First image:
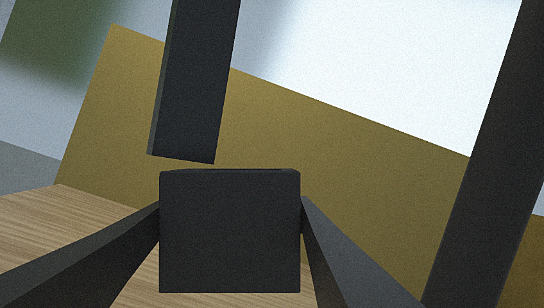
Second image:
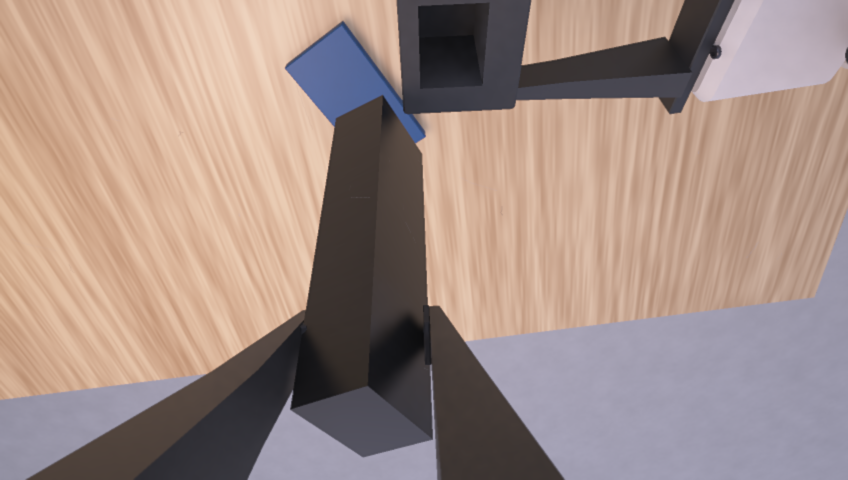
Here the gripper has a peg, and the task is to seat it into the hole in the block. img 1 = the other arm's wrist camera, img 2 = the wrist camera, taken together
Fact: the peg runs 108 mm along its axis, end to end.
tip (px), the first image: [179, 159]
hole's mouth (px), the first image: [243, 169]
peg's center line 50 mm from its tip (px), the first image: [196, 55]
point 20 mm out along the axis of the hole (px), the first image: [243, 119]
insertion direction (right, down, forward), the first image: [0.00, 1.00, -0.01]
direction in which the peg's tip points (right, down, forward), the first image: [-0.16, 0.99, -0.04]
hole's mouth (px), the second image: [452, 48]
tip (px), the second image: [380, 136]
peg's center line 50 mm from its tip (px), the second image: [375, 235]
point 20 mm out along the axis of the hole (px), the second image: [458, 90]
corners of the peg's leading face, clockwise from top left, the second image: [335, 118], [382, 94], [422, 153], [378, 173]
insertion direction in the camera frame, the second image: [-0.05, -0.81, 0.58]
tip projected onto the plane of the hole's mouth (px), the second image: [380, 128]
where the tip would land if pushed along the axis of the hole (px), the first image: [179, 167]

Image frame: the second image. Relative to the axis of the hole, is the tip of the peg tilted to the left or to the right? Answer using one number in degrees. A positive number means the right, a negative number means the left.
1

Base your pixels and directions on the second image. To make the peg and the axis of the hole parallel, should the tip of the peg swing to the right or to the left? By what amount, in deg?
left, 1°

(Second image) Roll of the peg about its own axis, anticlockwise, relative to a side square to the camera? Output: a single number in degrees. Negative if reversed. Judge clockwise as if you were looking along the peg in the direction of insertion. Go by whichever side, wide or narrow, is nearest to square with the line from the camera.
34

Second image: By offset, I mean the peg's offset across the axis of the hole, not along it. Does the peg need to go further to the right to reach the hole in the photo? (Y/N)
Y

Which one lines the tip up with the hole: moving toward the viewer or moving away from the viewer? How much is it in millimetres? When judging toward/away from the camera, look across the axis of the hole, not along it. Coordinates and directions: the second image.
toward, 31.5 mm

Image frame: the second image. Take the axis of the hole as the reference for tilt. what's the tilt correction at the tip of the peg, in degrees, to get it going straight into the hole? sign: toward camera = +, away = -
+9°

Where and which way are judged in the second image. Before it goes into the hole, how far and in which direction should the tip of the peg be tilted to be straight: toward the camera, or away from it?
9° toward the camera

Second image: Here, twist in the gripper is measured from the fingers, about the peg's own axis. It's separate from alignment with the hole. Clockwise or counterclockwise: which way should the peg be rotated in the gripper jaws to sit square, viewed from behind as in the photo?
Clockwise

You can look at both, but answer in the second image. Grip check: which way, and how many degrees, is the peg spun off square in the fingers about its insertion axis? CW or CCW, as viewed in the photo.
CCW 27°

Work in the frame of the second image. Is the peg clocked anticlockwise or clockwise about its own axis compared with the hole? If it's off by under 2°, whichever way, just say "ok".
anticlockwise

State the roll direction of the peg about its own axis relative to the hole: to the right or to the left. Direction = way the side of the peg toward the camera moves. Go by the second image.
left
